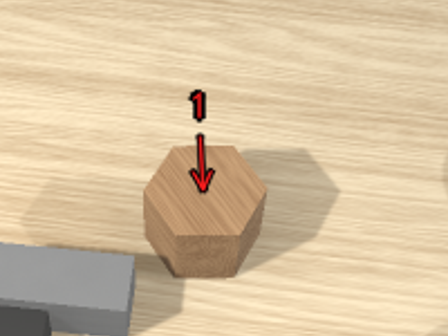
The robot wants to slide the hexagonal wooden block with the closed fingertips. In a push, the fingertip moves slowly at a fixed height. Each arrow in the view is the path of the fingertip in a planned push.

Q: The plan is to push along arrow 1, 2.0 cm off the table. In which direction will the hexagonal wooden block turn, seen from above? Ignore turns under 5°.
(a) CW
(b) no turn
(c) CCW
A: b
